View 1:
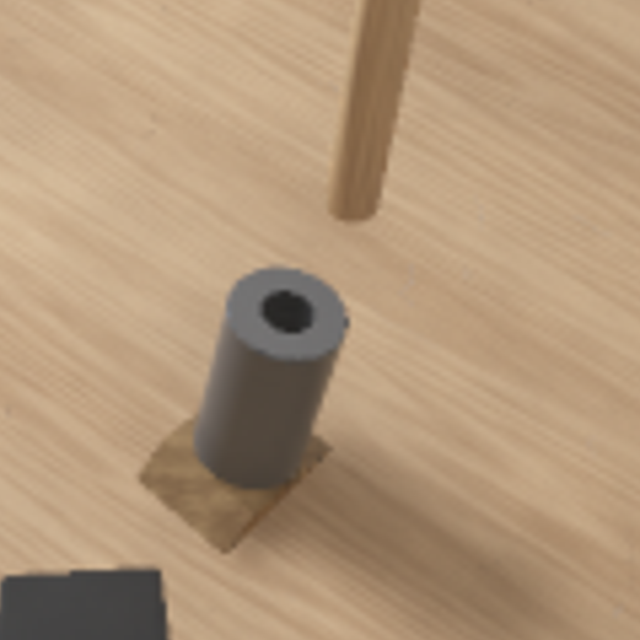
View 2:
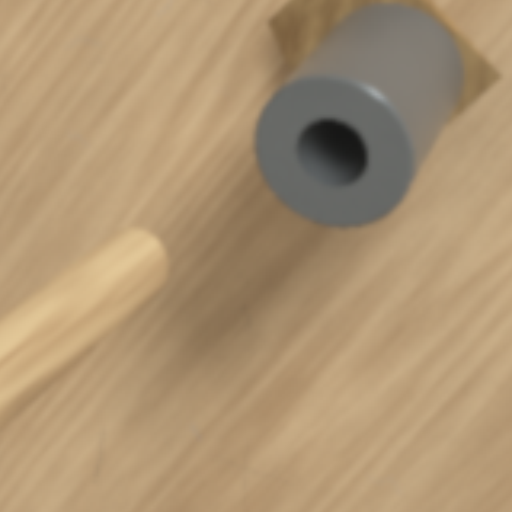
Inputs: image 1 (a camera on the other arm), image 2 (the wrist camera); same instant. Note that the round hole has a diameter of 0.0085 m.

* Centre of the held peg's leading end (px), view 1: (350, 202)
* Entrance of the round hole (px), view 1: (288, 312)
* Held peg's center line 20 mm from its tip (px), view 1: (372, 89)
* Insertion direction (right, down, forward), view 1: [-0.11, 0.63, 0.77]
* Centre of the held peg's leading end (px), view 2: (135, 262)
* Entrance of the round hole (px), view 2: (332, 152)
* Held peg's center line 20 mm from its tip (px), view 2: (57, 325)
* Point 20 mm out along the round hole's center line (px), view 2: (288, 213)
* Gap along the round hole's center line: 36.4 mm
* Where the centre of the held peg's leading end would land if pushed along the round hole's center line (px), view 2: (236, 147)
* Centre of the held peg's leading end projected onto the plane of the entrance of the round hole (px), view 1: (296, 372)
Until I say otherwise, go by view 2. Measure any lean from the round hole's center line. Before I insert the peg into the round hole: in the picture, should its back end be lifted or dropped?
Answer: Dropped
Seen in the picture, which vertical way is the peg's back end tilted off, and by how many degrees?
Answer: Up, 5°
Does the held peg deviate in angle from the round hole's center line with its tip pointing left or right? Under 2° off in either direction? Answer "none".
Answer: none
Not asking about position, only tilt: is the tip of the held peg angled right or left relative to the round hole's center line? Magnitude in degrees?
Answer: 1° right
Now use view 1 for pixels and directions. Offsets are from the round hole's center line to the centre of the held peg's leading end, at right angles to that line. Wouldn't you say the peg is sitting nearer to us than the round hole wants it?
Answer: Yes
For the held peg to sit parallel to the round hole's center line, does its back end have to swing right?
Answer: Yes
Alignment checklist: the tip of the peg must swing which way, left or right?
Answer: left
